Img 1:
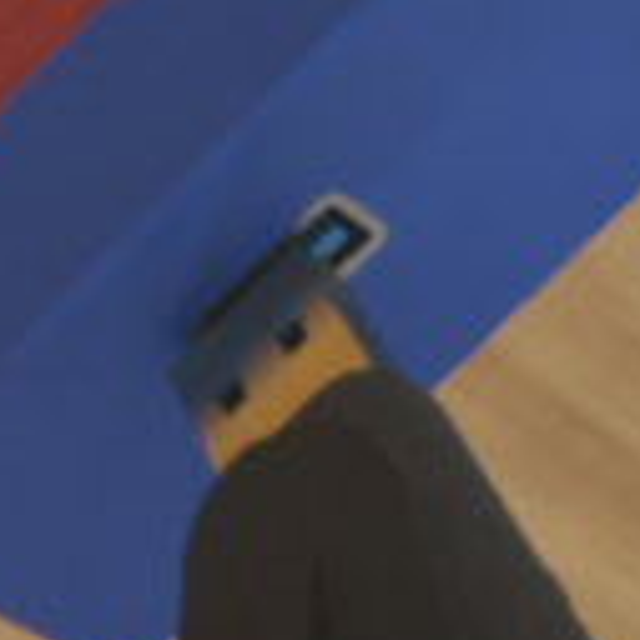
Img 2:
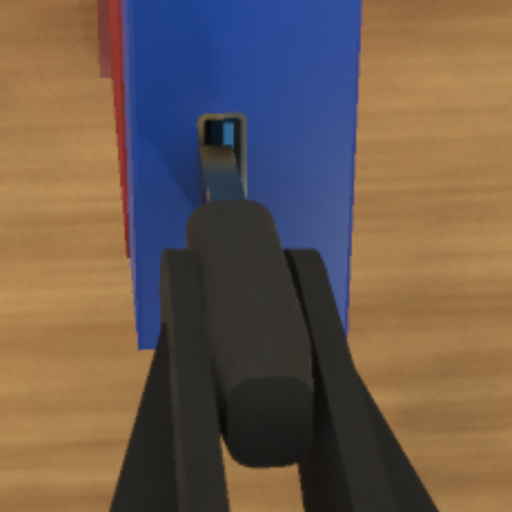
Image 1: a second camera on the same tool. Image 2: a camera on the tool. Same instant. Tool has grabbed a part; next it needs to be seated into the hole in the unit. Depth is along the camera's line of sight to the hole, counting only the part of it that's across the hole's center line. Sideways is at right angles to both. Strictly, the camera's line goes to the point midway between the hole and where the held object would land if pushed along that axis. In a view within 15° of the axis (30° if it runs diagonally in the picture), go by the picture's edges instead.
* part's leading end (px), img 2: (215, 184)
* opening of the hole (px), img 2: (222, 159)
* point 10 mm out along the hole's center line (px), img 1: (351, 394)
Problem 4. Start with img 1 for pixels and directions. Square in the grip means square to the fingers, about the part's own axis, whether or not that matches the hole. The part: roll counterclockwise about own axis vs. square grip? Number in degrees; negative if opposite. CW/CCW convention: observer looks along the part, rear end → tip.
3
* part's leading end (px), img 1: (251, 319)
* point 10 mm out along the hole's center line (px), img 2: (234, 208)
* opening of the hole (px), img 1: (286, 283)
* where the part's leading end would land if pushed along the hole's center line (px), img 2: (213, 178)
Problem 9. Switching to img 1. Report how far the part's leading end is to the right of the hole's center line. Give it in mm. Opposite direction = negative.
-3.1
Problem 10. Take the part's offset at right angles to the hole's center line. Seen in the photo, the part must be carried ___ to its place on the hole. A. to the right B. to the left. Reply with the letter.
A
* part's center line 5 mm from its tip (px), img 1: (282, 374)
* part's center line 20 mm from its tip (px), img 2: (240, 295)
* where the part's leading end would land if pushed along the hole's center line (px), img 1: (244, 306)
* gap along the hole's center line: 1.3 mm
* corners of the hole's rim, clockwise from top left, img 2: (203, 119), (241, 117), (240, 199), (204, 200)
